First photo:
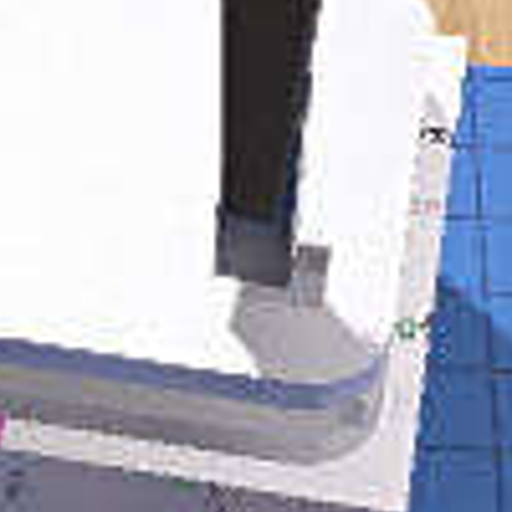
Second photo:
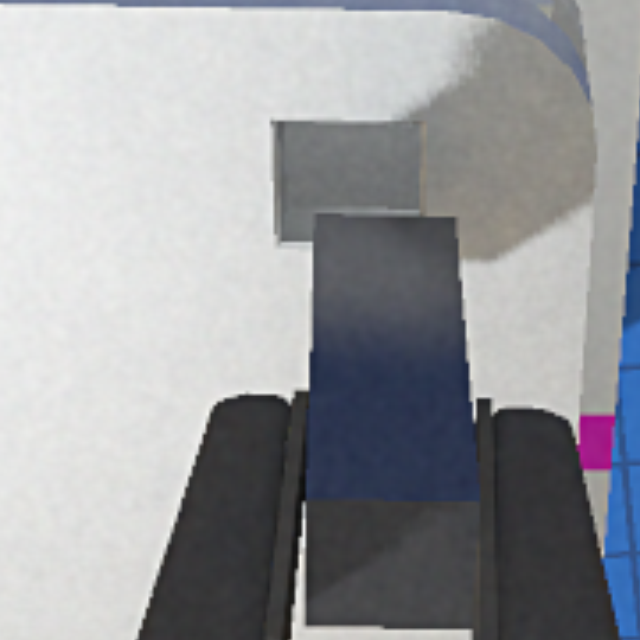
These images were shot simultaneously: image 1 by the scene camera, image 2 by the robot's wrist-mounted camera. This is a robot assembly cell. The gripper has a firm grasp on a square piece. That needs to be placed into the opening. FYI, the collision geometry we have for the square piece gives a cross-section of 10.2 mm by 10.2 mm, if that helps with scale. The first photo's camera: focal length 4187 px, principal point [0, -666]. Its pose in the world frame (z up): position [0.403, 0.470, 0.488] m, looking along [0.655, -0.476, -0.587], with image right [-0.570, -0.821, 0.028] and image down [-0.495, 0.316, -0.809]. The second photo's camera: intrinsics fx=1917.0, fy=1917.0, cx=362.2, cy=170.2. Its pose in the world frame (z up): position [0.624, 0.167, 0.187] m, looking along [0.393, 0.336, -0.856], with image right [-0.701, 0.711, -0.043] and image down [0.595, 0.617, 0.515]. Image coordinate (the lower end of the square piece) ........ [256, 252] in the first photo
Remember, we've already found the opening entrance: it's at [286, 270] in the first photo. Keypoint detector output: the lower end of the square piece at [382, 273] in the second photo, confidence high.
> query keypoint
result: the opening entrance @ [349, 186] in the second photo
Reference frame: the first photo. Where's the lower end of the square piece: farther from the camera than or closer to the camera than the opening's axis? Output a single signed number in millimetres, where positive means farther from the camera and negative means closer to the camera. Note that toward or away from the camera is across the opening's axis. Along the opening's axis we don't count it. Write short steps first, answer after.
The first photo: tip at [256, 252], opening at [286, 270]
The second photo: tip at [382, 273], opening at [349, 186]
Let g be the gap along the axis, d the offset away from the first photo's camera, and s the offset to the right in the first photo
s ≈ -4.1 mm
In the first photo it looks 1.9 mm out along the axis: 0.67 g + 0.75 d = 1.9
In the second photo it looks 3.0 mm across the axis (right is positive): -0.99 d - 0.14 s = 3.0
Solving: g = 5.6 mm, d = -2.5 mm
Answer: -2.5
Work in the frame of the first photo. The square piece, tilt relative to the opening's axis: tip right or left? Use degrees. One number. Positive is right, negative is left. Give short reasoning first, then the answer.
Tip at [256, 252]
10 mm back along its center line: [260, 202]
If it were straight, that would be at [261, 199]
The difference has a component of 0.5 px left
At about 7.77 px/mm, that's 0.5 / 7.77 = 0.1 mm
Its rear end leans asin(0.1 / 10) = 1° that way, so its tip points right
Answer: 1
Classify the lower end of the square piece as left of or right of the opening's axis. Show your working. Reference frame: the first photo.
Tip at [256, 252], opening at [286, 270]
Gap along the axis ≈ 5.6 mm
Pushed straight in, it lands at [253, 281]
Its miss has a component of 31.5 px left
Scale that way ≈ 7.63 px/mm
Offset = 31.5 / 7.63 = 4.1 mm
Answer: Left
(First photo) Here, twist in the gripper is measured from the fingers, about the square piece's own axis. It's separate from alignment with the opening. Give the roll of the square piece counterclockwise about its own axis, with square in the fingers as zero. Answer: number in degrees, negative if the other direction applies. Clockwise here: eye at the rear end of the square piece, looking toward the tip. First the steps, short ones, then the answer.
Across its tip, its midline runs from [217, 245] to [294, 259]
Square in the fingers, that would run from [217, 245] to [294, 259]
So it's rolled about 0°
Answer: 0
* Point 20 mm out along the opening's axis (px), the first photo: [296, 165]
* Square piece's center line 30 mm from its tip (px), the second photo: [389, 556]
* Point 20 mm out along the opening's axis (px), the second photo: [334, 345]
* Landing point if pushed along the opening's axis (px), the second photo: [385, 232]
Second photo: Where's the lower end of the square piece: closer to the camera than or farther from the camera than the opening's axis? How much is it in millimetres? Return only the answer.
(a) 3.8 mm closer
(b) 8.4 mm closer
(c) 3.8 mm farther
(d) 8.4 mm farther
c
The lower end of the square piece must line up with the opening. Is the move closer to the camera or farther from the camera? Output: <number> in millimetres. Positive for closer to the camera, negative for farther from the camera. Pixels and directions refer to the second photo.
3.8
